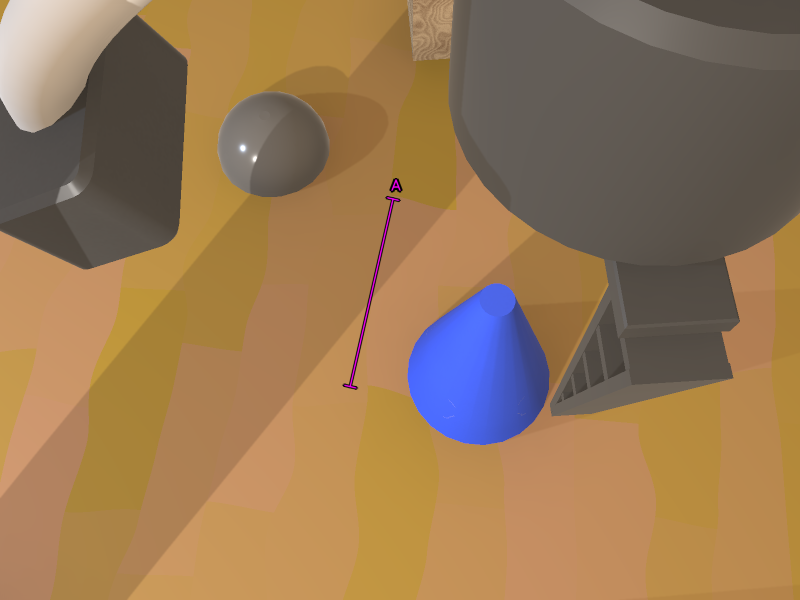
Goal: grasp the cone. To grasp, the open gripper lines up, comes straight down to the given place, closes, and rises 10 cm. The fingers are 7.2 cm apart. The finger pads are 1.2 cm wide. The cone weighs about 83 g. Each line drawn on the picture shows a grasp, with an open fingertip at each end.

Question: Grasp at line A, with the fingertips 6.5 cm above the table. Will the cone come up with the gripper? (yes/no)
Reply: no
